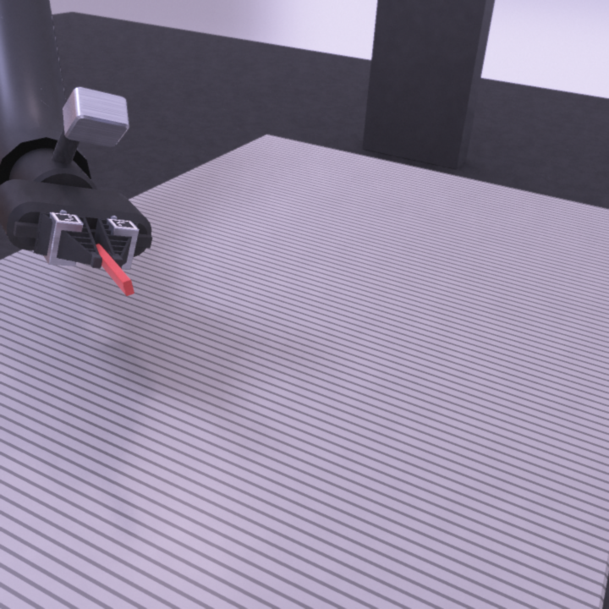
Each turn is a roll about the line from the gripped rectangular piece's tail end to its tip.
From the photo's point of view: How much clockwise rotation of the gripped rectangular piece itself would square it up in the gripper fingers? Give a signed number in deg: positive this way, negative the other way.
23.1
